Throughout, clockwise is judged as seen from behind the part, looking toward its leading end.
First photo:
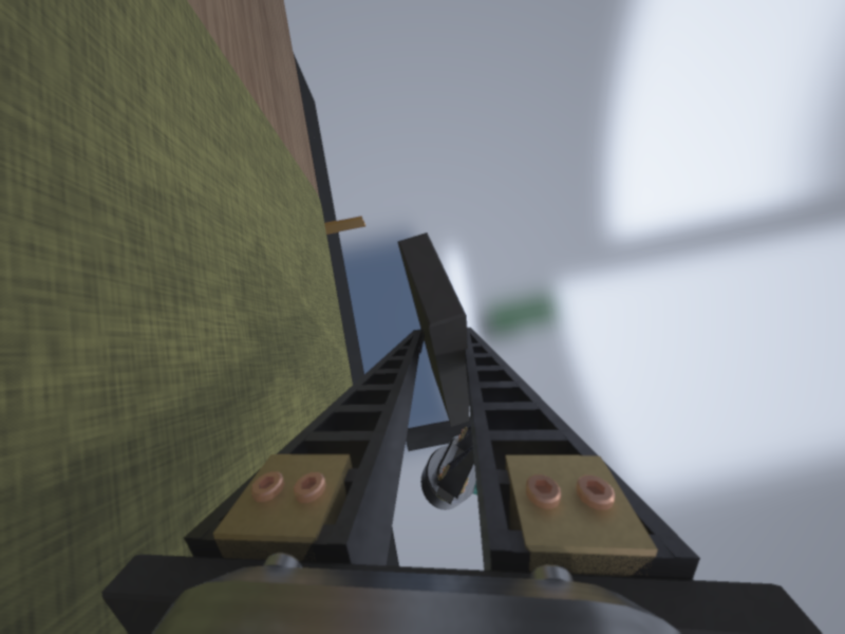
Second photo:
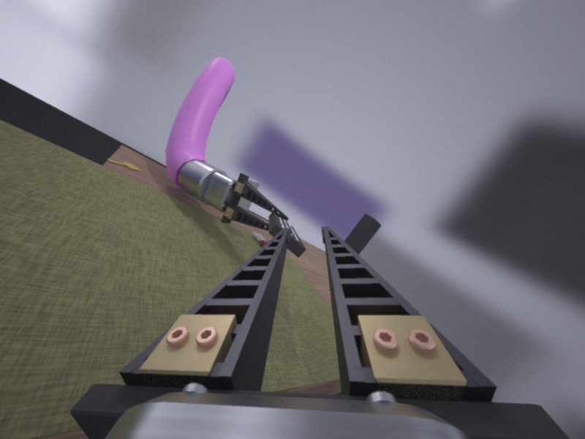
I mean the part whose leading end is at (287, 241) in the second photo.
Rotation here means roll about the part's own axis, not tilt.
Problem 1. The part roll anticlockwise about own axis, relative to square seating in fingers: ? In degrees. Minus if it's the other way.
17.7
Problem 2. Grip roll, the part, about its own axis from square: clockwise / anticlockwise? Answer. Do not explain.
anticlockwise
